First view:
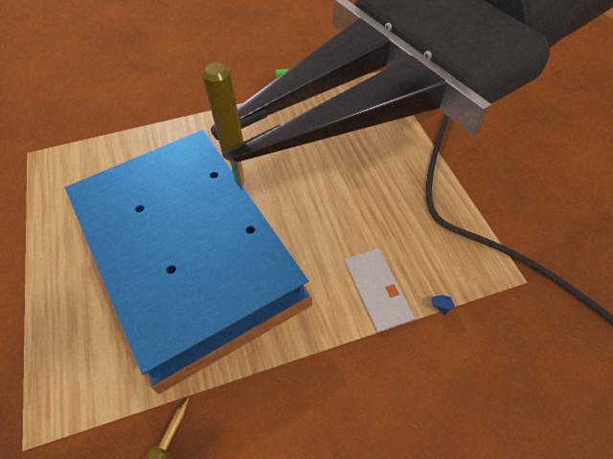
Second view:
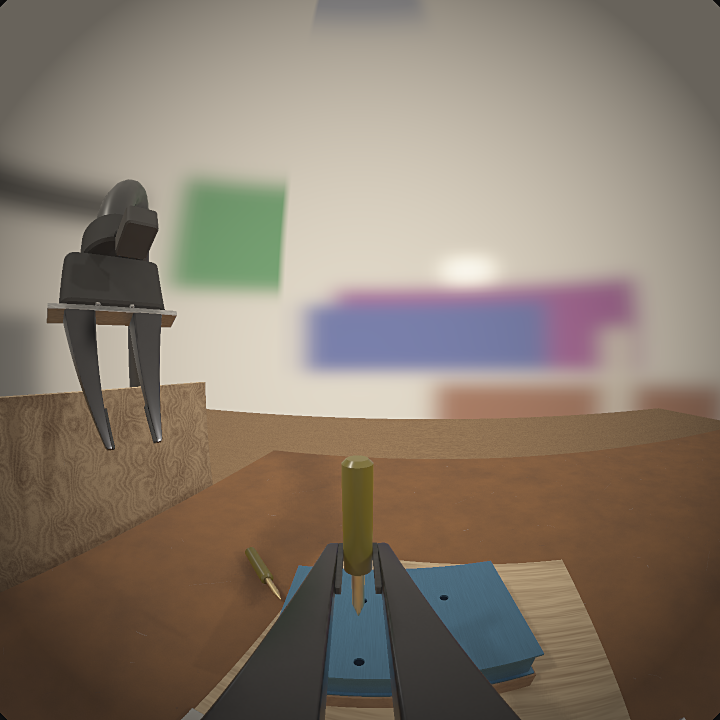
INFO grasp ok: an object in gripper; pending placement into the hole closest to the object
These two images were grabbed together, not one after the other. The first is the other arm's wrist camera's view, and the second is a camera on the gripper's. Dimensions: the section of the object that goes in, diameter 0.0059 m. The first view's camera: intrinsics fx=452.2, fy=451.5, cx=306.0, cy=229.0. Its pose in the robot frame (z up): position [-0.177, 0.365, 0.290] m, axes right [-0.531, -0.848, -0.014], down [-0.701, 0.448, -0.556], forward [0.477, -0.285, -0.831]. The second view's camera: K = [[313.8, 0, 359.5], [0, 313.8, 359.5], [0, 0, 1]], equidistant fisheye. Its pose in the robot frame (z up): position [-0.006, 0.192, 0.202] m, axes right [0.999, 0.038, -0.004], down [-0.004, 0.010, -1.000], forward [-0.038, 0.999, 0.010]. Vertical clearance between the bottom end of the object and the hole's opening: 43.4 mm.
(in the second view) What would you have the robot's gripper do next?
It's lined up and straight, so slide it straight in.

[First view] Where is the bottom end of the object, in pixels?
(241, 189)

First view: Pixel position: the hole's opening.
(250, 229)

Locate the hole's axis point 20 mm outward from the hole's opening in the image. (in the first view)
(246, 212)

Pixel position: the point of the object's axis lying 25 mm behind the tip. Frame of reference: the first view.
(235, 161)

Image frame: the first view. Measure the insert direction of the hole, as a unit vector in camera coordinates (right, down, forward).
[0.01, 0.56, 0.83]

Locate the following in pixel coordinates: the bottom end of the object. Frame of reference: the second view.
(358, 615)

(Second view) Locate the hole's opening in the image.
(359, 661)

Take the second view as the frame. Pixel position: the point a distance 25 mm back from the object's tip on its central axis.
(358, 579)

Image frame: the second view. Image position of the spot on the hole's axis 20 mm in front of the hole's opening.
(358, 642)

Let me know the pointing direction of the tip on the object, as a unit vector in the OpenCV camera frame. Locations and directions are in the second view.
[0.00, 1.00, -0.02]

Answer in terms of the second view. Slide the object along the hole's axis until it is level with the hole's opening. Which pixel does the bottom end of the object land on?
(358, 661)

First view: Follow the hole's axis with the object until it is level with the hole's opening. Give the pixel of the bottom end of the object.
(250, 229)

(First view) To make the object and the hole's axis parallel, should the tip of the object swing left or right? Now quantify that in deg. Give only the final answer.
0 deg
